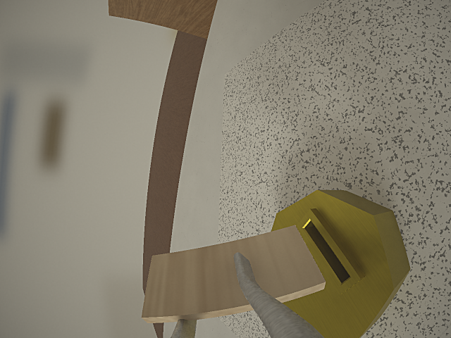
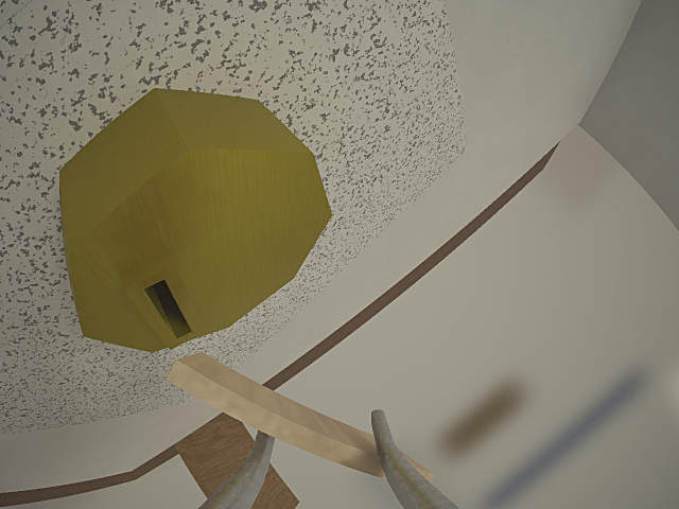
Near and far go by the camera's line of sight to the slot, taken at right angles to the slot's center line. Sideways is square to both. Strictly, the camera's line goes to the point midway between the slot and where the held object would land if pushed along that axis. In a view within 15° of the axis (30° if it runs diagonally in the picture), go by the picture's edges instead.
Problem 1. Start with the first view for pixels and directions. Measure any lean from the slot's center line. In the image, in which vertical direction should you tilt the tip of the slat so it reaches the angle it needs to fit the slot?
Down
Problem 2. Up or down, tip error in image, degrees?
Up 2°
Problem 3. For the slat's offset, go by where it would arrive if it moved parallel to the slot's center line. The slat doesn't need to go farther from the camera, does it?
Yes, it does.
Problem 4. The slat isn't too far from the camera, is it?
No, it isn't.
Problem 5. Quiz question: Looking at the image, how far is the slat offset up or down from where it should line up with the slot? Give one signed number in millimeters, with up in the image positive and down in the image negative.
+1.0 mm
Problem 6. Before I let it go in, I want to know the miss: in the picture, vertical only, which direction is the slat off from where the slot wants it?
Up
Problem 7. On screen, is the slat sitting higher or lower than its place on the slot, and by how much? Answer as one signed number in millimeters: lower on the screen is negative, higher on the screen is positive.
+1.0 mm
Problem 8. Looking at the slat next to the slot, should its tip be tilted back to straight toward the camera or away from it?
Its tip should be tilted back away from the camera.
